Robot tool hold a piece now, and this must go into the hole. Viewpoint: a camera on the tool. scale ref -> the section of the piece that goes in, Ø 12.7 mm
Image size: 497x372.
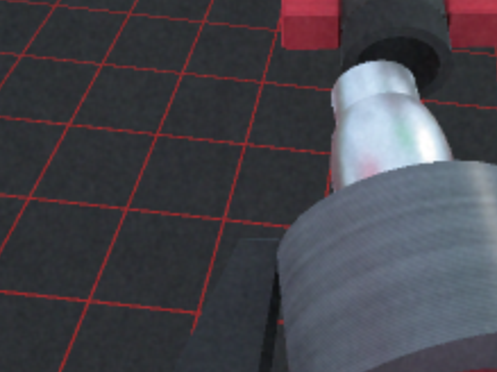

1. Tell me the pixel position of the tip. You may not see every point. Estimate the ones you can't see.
[372, 86]

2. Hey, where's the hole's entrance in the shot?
[397, 67]

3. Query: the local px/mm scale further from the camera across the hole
4.5

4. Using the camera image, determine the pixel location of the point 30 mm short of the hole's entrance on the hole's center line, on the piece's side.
[413, 246]

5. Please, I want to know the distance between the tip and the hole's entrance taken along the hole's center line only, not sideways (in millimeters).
3.7

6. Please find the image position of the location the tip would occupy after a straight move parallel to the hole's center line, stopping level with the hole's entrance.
[371, 68]

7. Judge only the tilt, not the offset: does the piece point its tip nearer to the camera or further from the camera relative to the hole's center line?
Nearer

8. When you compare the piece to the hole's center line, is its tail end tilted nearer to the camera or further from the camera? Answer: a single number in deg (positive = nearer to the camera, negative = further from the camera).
-5.4

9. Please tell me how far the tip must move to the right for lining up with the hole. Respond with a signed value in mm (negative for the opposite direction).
+4.1

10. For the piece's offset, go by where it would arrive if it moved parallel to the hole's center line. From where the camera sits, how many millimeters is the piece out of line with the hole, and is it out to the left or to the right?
4.1 mm, to the left
